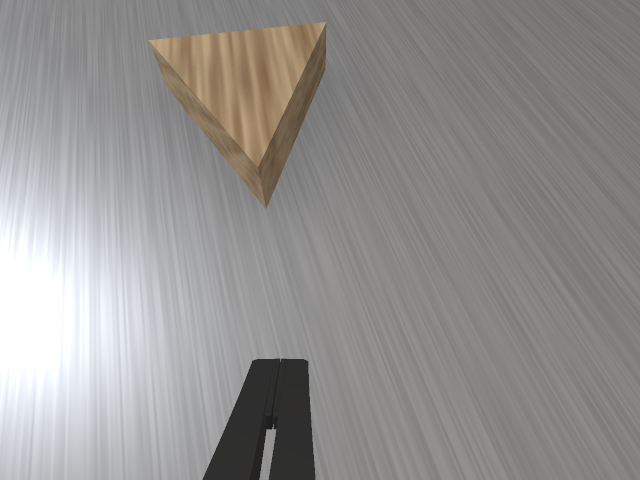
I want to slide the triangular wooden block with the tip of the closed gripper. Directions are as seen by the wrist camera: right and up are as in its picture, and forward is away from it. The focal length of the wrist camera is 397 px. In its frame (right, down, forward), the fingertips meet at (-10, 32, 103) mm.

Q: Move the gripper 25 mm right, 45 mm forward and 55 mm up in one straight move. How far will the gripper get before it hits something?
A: All the way

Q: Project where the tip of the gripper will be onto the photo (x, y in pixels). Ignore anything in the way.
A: (359, 180)

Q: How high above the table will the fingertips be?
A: 9 mm

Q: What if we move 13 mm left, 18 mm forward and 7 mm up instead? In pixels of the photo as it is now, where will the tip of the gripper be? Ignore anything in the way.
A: (244, 323)

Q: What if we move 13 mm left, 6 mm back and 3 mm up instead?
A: (226, 361)
